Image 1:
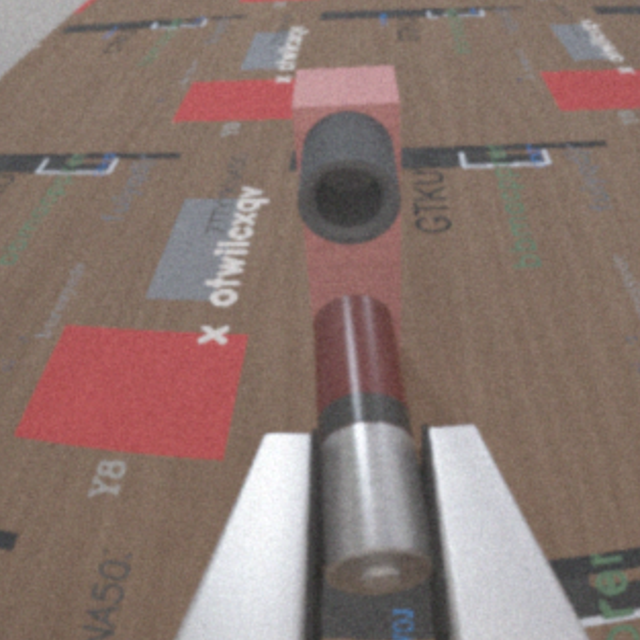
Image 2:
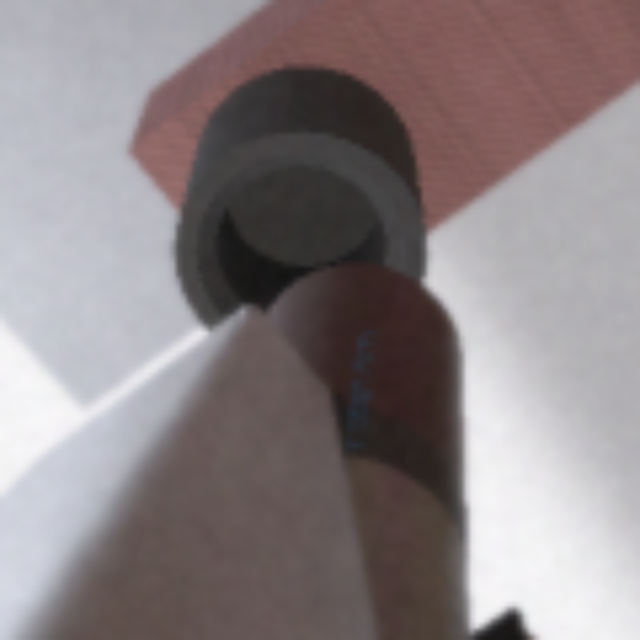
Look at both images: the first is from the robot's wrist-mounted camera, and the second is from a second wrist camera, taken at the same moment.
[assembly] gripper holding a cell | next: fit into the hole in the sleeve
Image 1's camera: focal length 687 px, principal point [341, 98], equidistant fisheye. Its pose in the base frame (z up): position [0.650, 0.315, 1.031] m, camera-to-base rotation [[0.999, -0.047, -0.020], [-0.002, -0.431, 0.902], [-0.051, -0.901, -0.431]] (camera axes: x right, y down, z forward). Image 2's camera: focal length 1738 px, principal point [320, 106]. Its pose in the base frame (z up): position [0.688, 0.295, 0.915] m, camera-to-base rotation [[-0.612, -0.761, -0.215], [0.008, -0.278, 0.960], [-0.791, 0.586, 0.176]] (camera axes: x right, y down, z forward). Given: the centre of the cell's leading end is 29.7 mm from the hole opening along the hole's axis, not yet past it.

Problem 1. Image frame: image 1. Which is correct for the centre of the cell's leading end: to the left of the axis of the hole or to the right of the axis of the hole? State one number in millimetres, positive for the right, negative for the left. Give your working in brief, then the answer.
Tip at [353, 323], hole at [349, 203]
Gap along the axis ≈ 29.7 mm
Pushed straight in, it lands at [350, 226]
Its miss has a component of 1.1 px to the right
Scale that way ≈ 4.73 px/mm
Offset = 1.1 / 4.73 = 0.2 mm
Answer: +0.2
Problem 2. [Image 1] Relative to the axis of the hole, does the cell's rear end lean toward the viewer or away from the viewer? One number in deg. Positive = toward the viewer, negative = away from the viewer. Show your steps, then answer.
If it were straight, the cell would be seen about 44° from end-on
It's seen about 42° from end-on
Its rear end leans 44 - 42 = 2° toward the viewer, so its tip points away from the viewer
Answer: +2
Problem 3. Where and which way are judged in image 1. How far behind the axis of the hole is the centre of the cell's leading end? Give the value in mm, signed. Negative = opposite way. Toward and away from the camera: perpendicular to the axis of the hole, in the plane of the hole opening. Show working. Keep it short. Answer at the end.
Image 1: tip at [353, 323], hole at [349, 203]
Image 2: tip at [359, 359], hole at [301, 253]
Let g be the gap along the axis, d the offset away from image 1's camera, and s the offset to the right in image 1
s ≈ 0.2 mm
In image 1 it looks 21.6 mm out along the axis: 0.56 g + 0.83 d = 21.6
In image 2 it looks 7.0 mm out along the axis: 0.36 g - 0.59 d - 0.72 s = 7.0
Solving: g = 29.7 mm, d = 6.0 mm
Answer: +6.0
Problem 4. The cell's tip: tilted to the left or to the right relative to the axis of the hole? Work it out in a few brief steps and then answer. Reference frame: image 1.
Tip at [353, 323]
50 mm back along its center line: [380, 574]
If it were straight, that would be at [358, 580]
The difference has a component of 22.1 px to the right
At about 7.85 px/mm, that's 22.1 / 7.85 = 2.8 mm
Its rear end leans asin(2.8 / 50) = 3° that way, so its tip points to the left
Answer: Left
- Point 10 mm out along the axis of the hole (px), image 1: [349, 232]
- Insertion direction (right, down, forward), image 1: [0.00, -0.43, 0.90]
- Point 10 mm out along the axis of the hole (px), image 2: [298, 298]
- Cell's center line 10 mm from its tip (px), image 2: [352, 421]
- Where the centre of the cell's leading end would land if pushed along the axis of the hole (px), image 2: [354, 213]
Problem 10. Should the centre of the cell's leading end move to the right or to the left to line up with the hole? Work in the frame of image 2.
Left
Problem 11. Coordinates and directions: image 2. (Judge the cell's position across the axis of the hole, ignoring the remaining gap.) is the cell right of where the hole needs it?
yes
